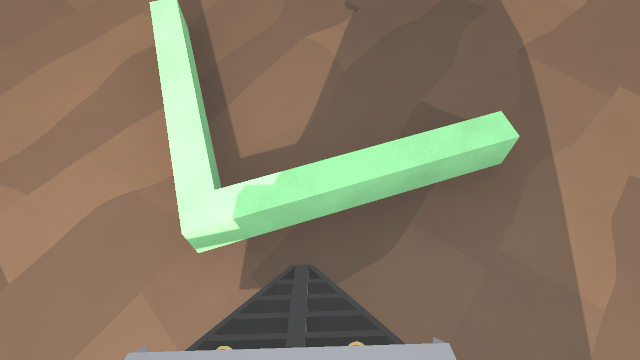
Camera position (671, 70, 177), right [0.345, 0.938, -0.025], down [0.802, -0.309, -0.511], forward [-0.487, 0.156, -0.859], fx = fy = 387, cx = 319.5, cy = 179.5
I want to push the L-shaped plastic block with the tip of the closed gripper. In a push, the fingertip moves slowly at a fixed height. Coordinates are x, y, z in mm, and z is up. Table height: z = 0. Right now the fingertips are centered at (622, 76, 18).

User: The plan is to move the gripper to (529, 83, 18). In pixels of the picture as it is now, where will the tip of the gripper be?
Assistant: (258, 111)

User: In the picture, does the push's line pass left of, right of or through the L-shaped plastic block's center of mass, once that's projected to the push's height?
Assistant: Through it

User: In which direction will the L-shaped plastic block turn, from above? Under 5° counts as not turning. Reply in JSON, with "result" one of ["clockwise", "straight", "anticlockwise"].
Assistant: {"result": "straight"}
